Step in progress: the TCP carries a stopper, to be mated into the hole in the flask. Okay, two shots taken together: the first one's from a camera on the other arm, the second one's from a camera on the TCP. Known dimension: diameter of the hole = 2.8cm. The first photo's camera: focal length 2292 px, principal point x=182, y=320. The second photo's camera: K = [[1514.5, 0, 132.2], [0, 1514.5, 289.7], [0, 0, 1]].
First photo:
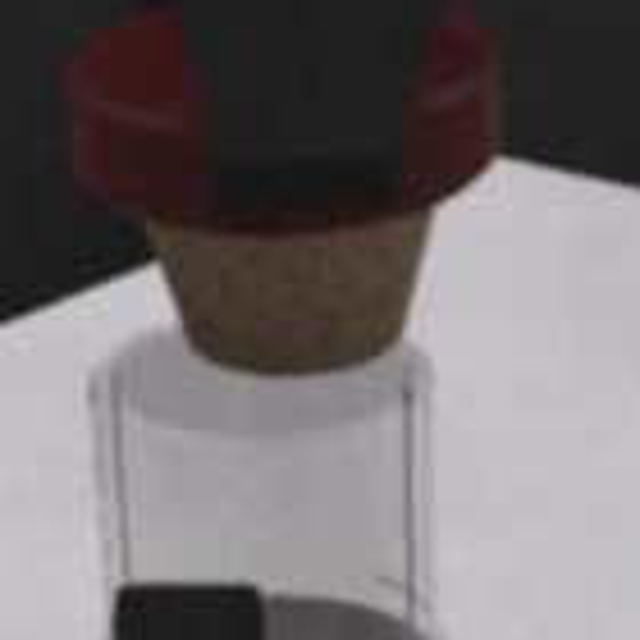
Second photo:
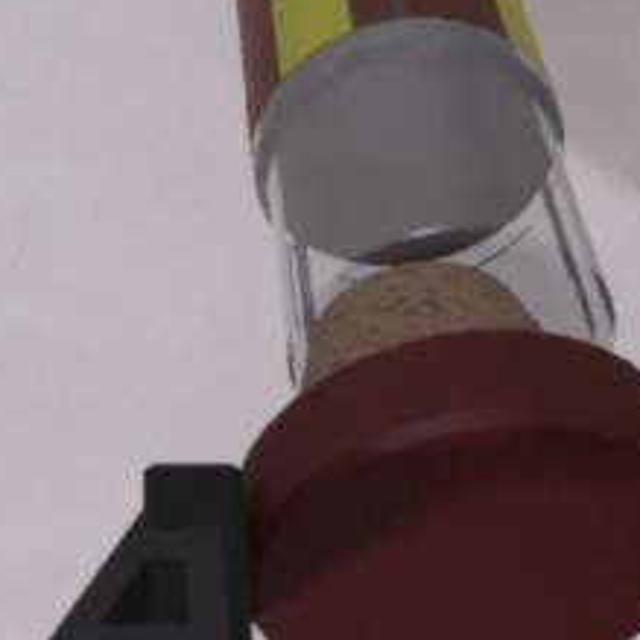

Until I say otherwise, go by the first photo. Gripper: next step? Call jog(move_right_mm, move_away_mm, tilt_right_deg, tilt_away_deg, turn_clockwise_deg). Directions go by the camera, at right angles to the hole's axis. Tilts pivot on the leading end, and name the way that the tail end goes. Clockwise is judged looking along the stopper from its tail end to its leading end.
jog(-3.4, -4.5, 1, 3, 0)
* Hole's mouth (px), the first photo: x=260, y=372
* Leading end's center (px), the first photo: x=294, y=328
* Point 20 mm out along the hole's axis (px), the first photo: x=251, y=169
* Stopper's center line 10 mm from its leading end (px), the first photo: x=290, y=231
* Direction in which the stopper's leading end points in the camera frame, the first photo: [0.06, 0.90, 0.42]
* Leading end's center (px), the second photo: x=415, y=342
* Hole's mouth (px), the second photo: x=450, y=352
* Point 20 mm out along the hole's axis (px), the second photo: x=485, y=508
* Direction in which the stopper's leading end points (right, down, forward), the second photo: [-0.05, -0.67, 0.74]
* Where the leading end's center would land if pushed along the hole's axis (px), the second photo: x=411, y=324
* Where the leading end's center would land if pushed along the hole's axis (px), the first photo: x=295, y=351
